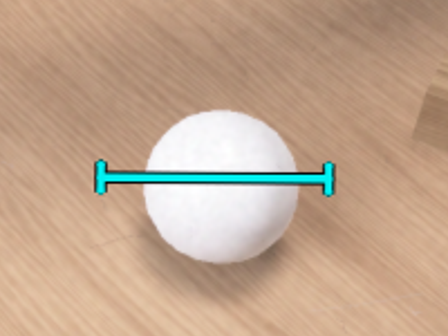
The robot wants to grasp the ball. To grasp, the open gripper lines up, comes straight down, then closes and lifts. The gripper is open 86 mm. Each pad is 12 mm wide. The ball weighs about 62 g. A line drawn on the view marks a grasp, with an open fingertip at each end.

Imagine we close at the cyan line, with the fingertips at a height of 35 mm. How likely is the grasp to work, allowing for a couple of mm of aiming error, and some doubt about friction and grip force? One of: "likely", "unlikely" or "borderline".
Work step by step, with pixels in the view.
Open fingertips: (100, 177) and (328, 179)
Way in: clear.
The fingers overlap it by 24 mm from their tips.
Width at the pads: 56 mm
Once gripped, the pads press on it about 10° from head-on.
Weight: about 62 g
Center of mass: (220, 186), 1 mm horizontally from the middle of where it's gripped
The pads can hold that.
Answer: likely
